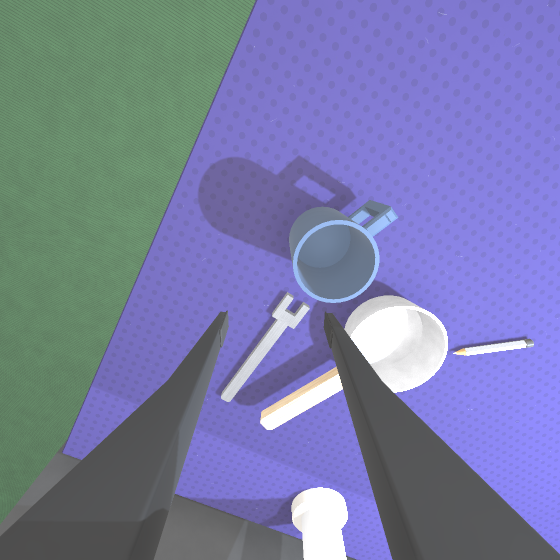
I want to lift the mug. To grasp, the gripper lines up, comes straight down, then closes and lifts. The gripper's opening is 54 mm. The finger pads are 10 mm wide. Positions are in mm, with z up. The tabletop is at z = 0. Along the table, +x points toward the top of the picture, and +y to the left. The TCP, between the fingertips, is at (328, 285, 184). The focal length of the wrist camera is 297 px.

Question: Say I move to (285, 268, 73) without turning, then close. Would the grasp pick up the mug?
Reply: No

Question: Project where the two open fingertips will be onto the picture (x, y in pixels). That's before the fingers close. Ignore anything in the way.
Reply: (266, 304) and (322, 305)

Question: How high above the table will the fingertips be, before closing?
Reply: 73 mm

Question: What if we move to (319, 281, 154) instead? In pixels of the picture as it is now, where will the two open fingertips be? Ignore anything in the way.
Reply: (242, 310) and (322, 311)

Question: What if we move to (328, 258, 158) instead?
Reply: (275, 299) and (359, 300)

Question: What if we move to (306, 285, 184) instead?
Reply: (230, 352) and (322, 353)

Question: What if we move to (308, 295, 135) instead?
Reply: (226, 312) and (298, 313)
